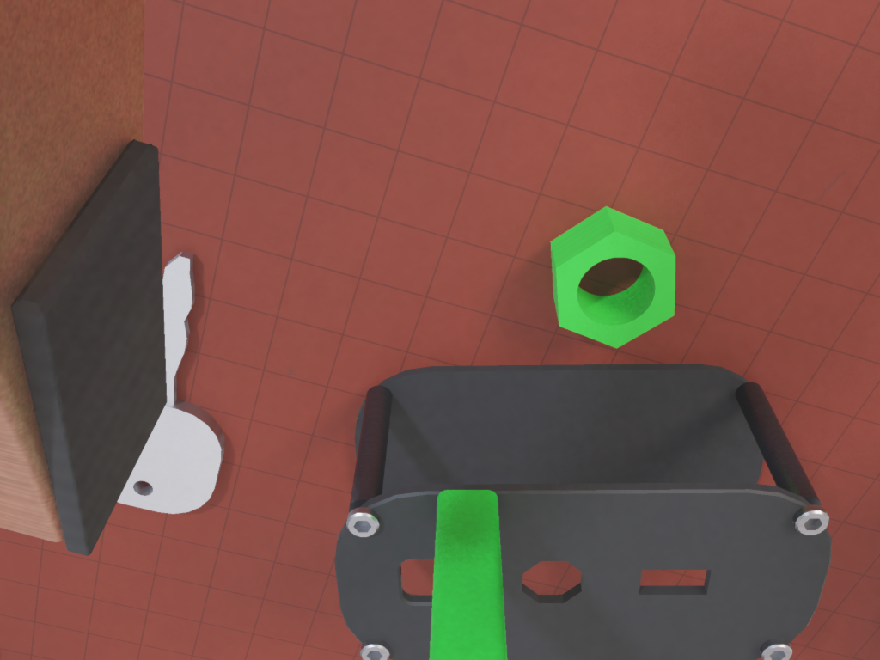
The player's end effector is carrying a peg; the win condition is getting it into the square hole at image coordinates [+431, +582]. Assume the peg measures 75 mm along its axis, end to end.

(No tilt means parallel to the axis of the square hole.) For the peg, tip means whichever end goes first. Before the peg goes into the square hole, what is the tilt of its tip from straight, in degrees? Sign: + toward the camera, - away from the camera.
-8°
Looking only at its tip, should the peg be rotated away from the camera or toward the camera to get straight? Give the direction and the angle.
Toward the camera, 8°
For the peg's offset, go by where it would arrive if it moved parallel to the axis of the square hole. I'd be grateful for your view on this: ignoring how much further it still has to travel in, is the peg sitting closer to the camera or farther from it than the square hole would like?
closer
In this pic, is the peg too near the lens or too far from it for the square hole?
Too near
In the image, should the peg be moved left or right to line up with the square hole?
Left
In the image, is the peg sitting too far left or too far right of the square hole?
Right
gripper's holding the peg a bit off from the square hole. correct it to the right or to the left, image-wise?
to the left
